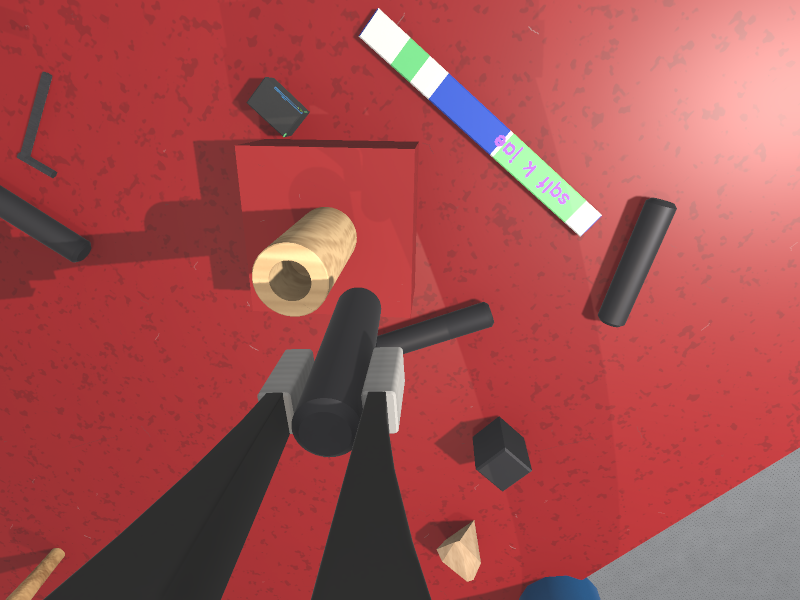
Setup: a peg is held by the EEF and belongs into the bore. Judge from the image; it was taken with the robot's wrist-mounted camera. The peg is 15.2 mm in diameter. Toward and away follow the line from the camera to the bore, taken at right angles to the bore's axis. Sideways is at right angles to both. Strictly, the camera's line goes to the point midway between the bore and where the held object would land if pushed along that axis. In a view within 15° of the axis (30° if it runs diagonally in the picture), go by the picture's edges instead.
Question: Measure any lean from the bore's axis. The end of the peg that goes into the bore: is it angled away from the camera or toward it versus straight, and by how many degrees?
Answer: Away from the camera, 2°

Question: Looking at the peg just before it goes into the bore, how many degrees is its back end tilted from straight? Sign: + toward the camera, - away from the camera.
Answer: +2°

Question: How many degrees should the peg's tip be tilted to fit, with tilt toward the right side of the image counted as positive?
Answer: 2°

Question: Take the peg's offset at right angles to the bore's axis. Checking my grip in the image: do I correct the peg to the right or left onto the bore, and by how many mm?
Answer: Left, 25.1 mm

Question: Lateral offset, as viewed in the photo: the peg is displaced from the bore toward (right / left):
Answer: Right
